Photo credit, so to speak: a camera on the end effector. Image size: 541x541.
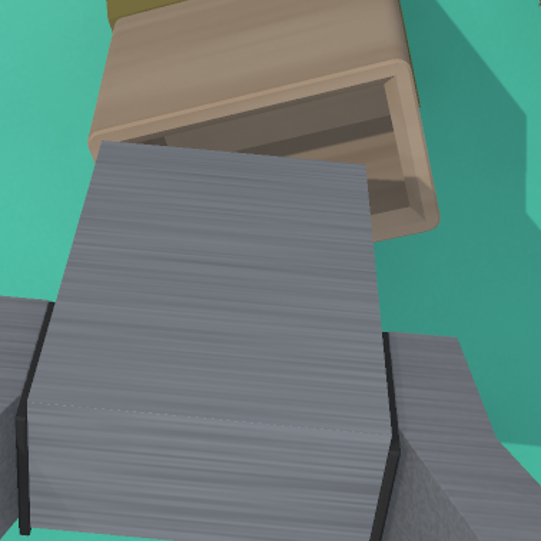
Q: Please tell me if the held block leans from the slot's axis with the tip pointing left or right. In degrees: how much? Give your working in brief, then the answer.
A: Tip at (228, 207)
50 mm back along its center line: (205, 465)
If it were straight, that would be at (215, 485)
The difference has a component of 10.3 px left
At about 10.23 px/mm, that's 10.3 / 10.23 = 1.0 mm
Its back end leans asin(1.0 / 50) = 1° that way, so its tip points right
So: right, 1°
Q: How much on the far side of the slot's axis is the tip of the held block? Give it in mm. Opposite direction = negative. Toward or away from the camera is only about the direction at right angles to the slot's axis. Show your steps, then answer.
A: Tip at (228, 207), slot at (267, 183)
Gap along the axis ≈ 12.3 mm
Pushed straight in, it lands at (230, 159)
Its miss has a component of 23.7 px closer to the camera
Scale that way ≈ 6.21 px/mm
Offset = 23.7 / 6.21 = 3.8 mm
So: -3.8
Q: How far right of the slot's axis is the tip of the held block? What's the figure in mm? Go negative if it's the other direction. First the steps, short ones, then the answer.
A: Tip at (228, 207), slot at (267, 183)
Gap along the axis ≈ 12.3 mm
Pushed straight in, it lands at (230, 159)
Its miss has a component of 36.7 px left
Scale that way ≈ 7.18 px/mm
Offset = 36.7 / 7.18 = 5.1 mm
So: -5.1
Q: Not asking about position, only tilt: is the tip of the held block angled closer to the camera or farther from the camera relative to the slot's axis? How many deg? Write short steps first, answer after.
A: If it were straight, the held block would be seen about 33° from end-on
It's seen about 30° from end-on
Its back end leans 33 - 30 = 3° closer to the camera, so its tip points farther from the camera
So: farther, 3°
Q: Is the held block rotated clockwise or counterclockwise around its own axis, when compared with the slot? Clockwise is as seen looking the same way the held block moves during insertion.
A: clockwise
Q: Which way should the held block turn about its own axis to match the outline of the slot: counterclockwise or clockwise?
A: counterclockwise
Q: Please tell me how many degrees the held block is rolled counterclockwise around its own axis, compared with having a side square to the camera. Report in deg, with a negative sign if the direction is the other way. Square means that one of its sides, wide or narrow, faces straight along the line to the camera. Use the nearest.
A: 0
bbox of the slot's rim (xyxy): [118, 90, 411, 266]
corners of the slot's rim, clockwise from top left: (118, 153), (384, 90), (411, 213), (162, 266)
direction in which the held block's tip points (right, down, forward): [0.06, -0.60, 0.80]
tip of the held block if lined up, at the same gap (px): (266, 233)
